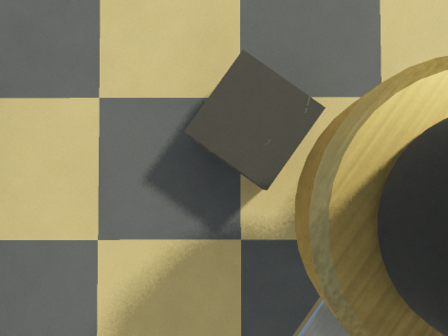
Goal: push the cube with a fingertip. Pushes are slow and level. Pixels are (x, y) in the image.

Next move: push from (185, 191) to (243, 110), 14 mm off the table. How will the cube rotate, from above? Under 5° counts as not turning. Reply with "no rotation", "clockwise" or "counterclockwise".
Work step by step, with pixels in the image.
In the image, it goes mostly up.
The center of mass is at (253, 124).
The push's line passes left of the center of mass.
Pushing up, left of the center of mass, turns it clockwise.
Answer: clockwise
